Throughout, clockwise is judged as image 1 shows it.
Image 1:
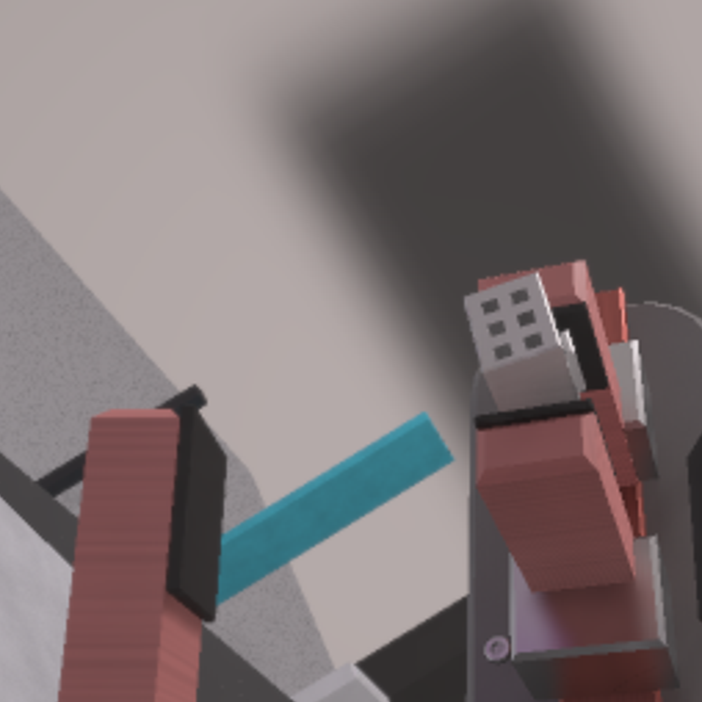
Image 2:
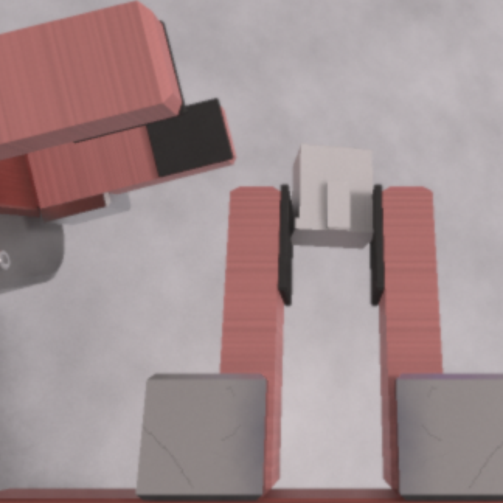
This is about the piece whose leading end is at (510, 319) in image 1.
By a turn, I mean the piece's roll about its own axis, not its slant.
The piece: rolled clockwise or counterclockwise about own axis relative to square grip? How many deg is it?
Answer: 12 degrees counterclockwise
